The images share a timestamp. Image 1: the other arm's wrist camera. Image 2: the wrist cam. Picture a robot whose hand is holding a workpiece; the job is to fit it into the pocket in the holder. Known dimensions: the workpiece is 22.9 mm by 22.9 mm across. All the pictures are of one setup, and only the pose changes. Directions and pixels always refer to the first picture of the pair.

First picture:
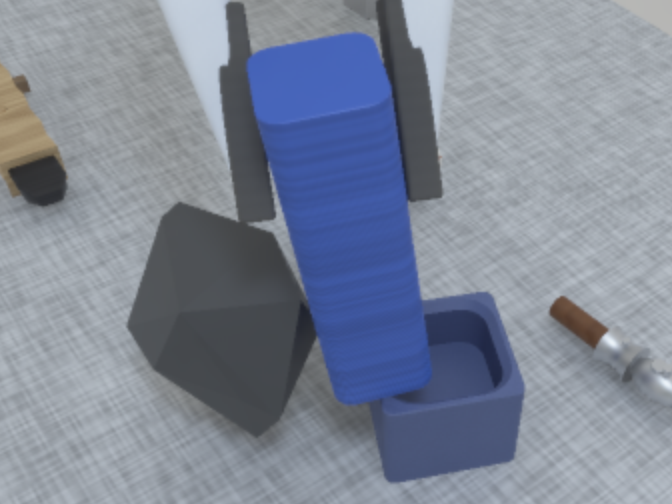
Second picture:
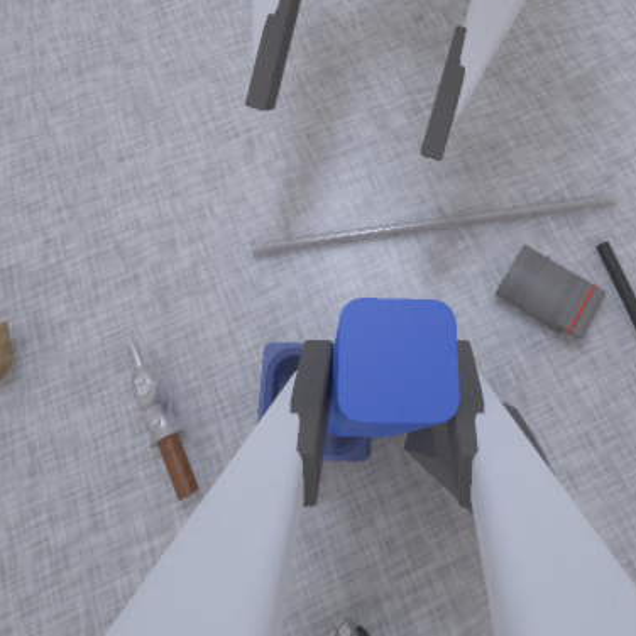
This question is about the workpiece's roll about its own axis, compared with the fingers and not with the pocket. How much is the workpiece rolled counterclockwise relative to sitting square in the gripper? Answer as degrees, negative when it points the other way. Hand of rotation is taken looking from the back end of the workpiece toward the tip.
0.0
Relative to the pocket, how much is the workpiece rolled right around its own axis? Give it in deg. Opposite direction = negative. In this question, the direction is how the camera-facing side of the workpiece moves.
0.7
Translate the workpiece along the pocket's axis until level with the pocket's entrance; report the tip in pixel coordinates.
(377, 363)

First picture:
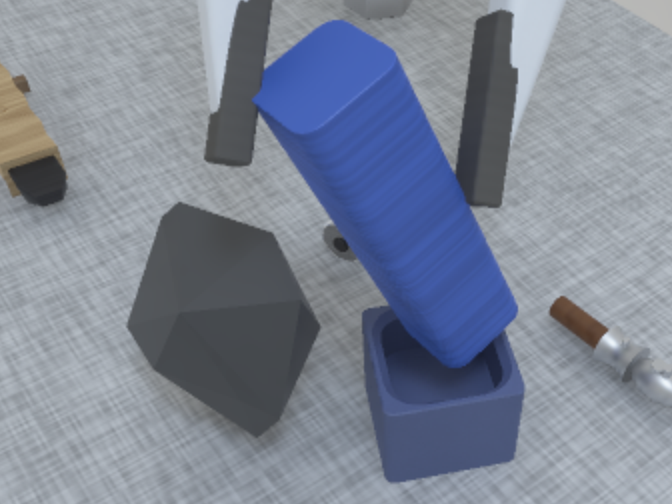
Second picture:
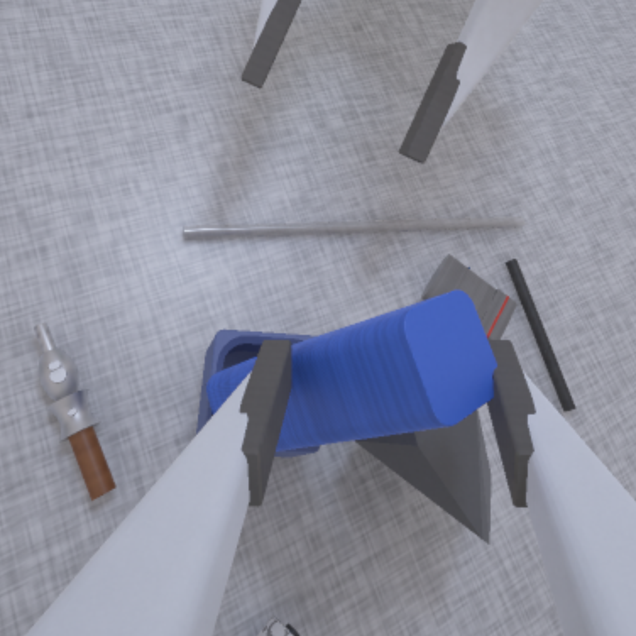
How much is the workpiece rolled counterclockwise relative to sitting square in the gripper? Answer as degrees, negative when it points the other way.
27.6
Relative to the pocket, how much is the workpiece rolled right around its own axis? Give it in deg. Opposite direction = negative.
25.7
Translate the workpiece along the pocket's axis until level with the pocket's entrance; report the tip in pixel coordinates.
(460, 330)

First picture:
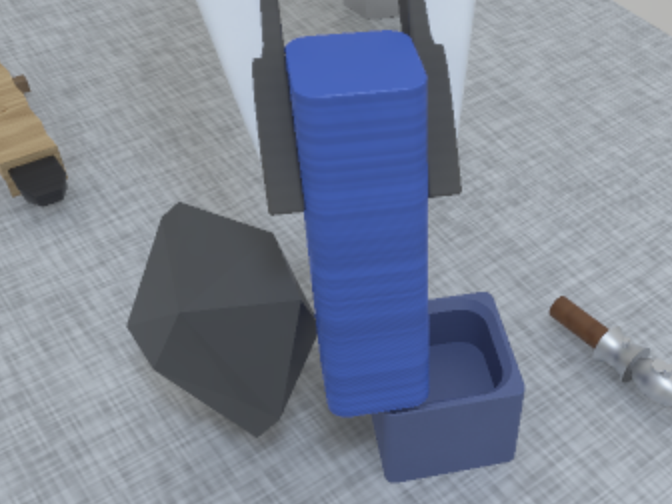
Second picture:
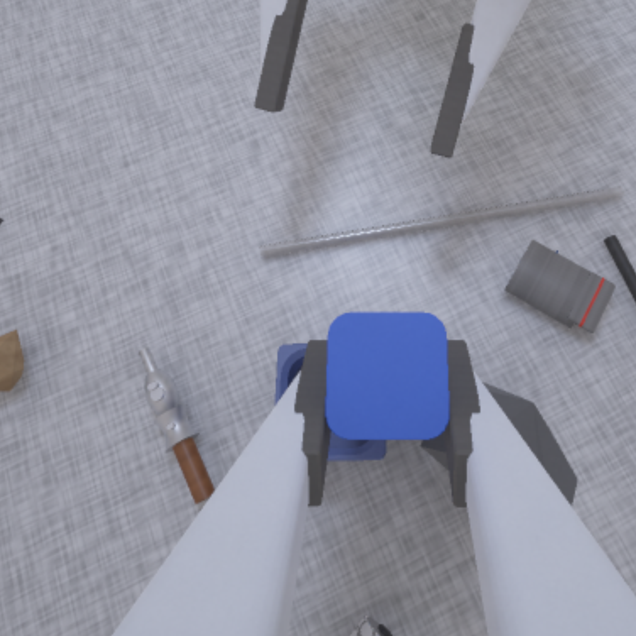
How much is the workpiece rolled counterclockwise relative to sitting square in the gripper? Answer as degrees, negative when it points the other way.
0.0
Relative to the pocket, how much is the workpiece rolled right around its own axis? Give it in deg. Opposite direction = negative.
-0.7
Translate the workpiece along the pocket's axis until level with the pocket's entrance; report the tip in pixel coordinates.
(374, 379)
